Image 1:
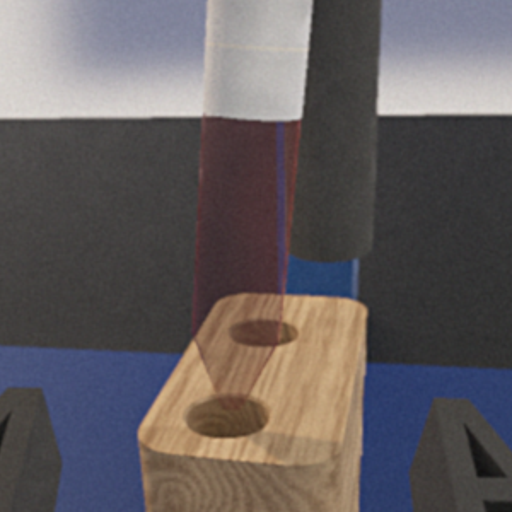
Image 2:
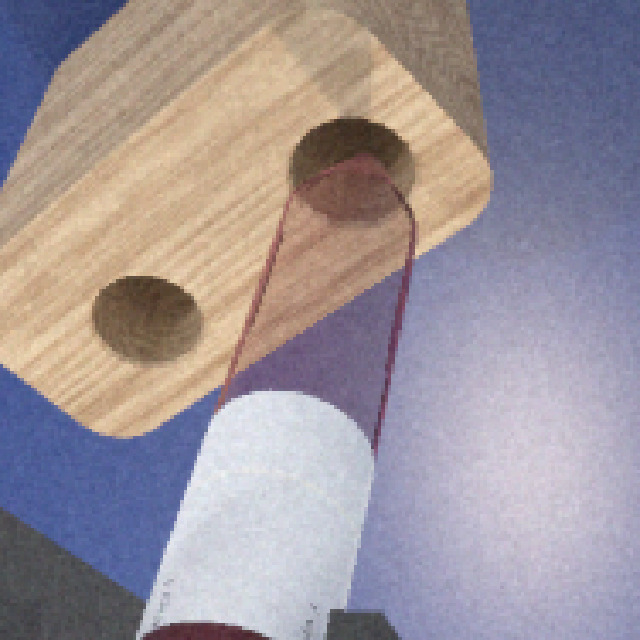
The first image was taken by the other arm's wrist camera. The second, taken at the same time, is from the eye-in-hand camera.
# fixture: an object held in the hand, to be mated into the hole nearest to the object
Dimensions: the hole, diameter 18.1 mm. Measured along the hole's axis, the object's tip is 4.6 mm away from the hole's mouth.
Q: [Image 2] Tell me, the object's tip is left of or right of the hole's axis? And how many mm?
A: 1.8 mm right
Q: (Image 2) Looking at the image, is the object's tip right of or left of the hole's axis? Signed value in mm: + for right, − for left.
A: 1.8
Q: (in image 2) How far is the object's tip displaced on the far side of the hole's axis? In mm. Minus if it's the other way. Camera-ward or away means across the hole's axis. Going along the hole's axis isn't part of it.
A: -4.2
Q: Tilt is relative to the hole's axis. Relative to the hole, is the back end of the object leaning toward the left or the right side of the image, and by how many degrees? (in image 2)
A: Toward the left side, 7 degrees
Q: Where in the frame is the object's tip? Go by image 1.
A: (231, 406)
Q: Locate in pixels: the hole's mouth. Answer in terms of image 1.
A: (227, 414)
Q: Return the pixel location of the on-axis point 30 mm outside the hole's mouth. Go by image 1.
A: (221, 283)
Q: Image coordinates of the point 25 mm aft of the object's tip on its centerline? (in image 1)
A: (239, 290)
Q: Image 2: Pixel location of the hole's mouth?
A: (352, 174)
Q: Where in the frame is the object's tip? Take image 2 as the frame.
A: (365, 167)
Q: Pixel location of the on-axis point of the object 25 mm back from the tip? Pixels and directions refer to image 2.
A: (338, 269)
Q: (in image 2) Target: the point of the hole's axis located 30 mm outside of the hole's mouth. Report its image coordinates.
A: (347, 300)
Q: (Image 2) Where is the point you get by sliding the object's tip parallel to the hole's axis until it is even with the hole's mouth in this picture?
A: (365, 150)
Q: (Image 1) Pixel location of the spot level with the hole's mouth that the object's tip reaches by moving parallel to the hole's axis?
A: (231, 425)
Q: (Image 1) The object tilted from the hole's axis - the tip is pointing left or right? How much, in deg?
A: 6° left
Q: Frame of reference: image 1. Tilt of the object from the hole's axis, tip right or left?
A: Left
